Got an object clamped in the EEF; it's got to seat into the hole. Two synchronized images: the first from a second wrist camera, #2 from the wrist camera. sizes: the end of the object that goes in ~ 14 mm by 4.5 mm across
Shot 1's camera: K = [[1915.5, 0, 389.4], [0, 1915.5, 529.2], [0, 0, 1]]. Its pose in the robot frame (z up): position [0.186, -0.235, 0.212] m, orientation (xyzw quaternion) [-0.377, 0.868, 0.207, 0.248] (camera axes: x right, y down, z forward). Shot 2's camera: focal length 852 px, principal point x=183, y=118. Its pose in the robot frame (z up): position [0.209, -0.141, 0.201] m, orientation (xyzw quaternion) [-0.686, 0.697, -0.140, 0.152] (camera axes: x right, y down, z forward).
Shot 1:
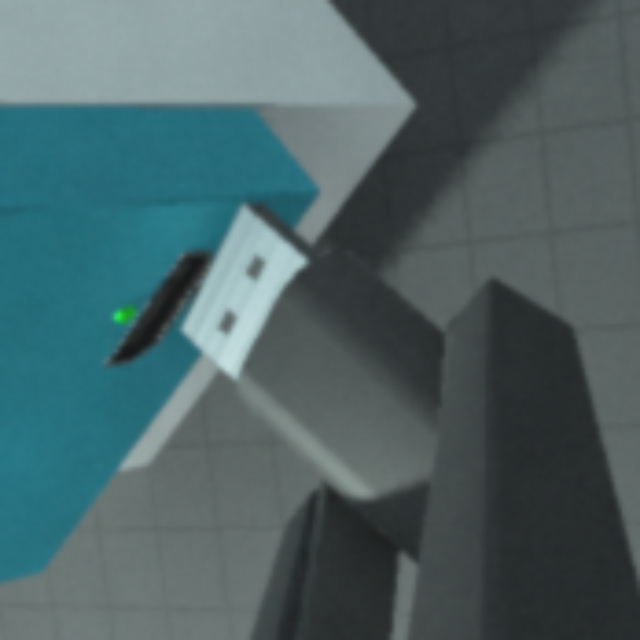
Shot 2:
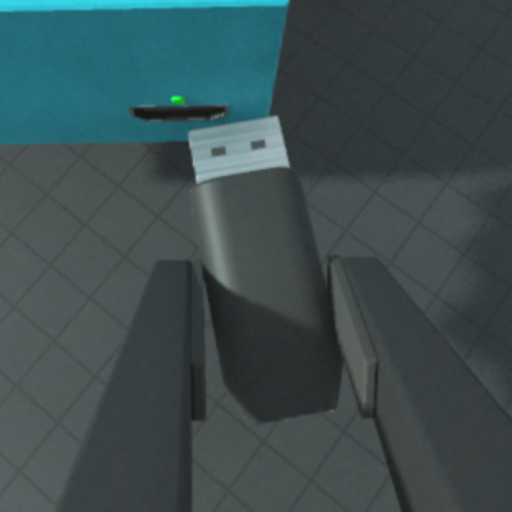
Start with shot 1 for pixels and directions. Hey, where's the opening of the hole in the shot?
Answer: x=163, y=308
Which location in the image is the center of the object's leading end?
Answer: x=225, y=264
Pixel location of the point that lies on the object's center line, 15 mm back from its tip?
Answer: x=338, y=365
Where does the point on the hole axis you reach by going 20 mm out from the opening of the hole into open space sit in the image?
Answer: x=286, y=468
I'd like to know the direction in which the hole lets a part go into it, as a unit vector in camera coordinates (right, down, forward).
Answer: [-0.59, -0.76, 0.27]
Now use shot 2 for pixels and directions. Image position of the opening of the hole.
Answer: x=179, y=113
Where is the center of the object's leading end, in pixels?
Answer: x=232, y=127
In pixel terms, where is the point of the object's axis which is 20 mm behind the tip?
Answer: x=258, y=251
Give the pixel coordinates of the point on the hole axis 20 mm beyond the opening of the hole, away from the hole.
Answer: x=180, y=236
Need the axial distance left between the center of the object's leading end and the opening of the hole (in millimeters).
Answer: 2.5
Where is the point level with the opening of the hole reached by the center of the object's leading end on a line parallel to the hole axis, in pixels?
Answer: x=231, y=113
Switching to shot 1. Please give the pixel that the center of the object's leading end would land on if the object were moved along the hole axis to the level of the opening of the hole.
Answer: x=210, y=245
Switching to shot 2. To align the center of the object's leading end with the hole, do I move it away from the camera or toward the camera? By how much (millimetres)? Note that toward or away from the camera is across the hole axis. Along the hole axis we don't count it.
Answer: 0.5 mm toward
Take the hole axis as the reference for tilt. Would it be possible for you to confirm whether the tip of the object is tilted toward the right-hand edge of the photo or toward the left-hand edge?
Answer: It is tilted toward the left-hand edge.
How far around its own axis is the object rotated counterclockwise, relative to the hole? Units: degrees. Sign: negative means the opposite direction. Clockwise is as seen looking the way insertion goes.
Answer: 0
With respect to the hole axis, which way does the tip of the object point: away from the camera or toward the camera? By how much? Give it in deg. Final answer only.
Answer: 2° toward
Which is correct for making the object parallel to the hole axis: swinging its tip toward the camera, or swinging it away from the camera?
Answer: away
